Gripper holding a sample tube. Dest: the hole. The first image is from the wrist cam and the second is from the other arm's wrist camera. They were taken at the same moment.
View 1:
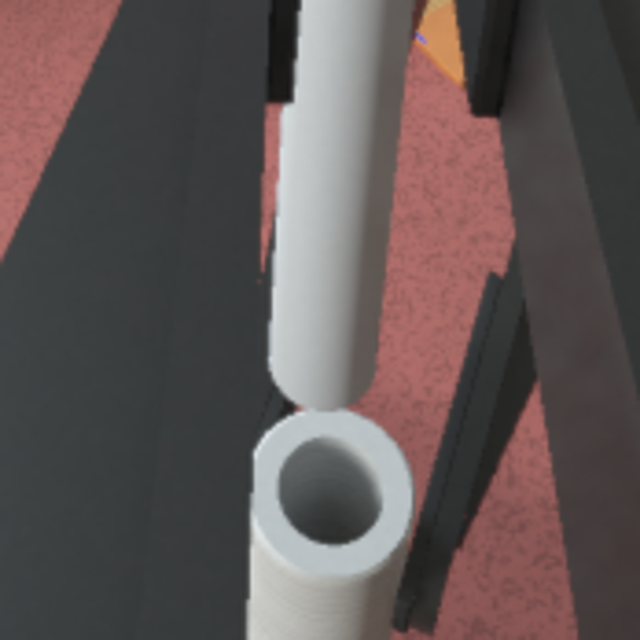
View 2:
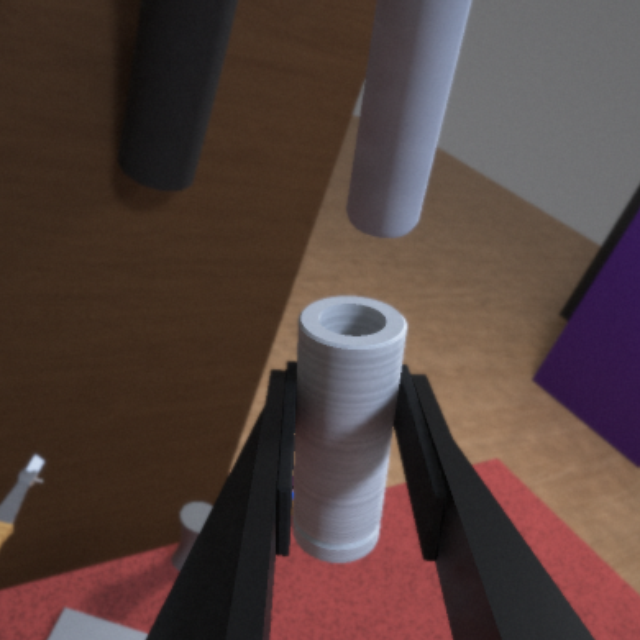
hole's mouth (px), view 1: (330, 489)
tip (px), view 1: (322, 370)
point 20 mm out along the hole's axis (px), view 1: (342, 378)
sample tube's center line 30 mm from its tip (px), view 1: (343, 94)
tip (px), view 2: (381, 219)
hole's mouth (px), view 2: (352, 319)
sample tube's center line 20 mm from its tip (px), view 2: (414, 47)
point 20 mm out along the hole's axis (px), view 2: (364, 175)
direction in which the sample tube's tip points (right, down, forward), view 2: [-0.07, 0.68, 0.73]
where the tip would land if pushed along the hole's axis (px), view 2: (370, 328)
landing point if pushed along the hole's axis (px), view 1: (314, 454)

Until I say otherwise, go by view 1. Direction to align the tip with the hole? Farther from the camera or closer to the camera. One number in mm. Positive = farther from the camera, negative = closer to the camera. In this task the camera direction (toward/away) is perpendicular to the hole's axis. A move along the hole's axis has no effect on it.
-2.9

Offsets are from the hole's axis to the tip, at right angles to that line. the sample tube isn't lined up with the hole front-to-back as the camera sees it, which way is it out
back, away from the camera

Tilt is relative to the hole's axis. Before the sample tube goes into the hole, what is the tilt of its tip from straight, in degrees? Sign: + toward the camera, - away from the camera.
+12°

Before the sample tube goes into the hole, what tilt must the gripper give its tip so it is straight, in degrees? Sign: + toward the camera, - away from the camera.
-12°

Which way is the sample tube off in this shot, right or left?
It's off to the left.
